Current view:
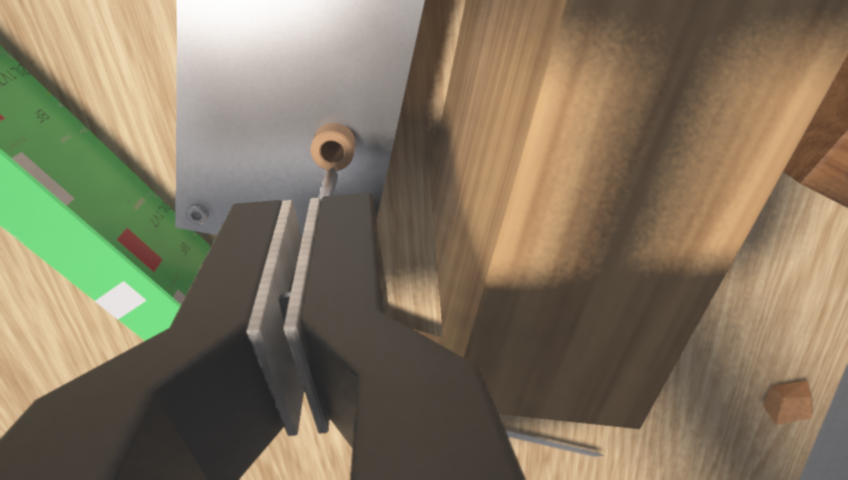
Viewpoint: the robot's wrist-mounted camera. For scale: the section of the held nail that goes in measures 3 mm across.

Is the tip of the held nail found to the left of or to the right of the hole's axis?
right
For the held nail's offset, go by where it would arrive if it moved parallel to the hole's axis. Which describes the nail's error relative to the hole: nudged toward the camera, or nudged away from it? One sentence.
It's nudged away from the camera.
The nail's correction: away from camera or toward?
Toward the camera.
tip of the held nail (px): (333, 167)
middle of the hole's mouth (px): (332, 152)
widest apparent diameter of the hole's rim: 24 px
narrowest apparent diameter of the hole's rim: 22 px
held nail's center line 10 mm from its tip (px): (328, 186)
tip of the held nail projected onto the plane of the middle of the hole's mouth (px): (334, 164)
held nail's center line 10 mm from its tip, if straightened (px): (328, 186)
